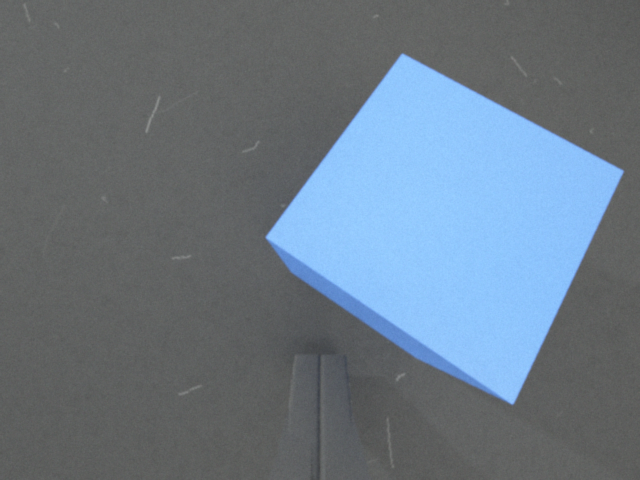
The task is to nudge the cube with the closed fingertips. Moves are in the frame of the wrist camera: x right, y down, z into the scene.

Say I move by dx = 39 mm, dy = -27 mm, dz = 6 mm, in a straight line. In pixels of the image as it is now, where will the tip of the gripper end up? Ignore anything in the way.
(423, 288)

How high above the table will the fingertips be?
5 mm

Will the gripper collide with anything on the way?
Yes
